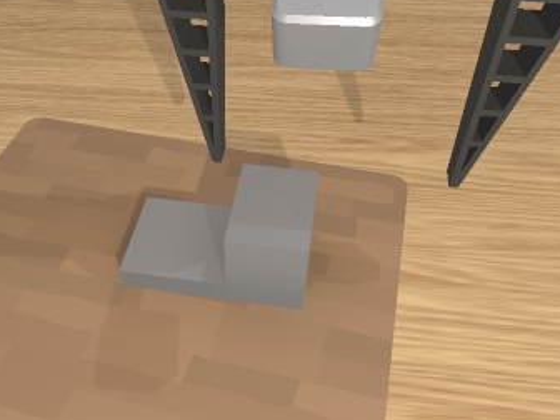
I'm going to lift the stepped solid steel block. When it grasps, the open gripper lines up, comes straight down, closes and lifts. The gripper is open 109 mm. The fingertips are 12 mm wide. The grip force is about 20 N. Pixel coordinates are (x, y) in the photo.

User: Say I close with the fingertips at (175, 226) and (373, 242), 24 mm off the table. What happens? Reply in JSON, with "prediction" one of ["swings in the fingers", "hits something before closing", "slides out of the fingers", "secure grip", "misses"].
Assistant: {"prediction": "secure grip"}
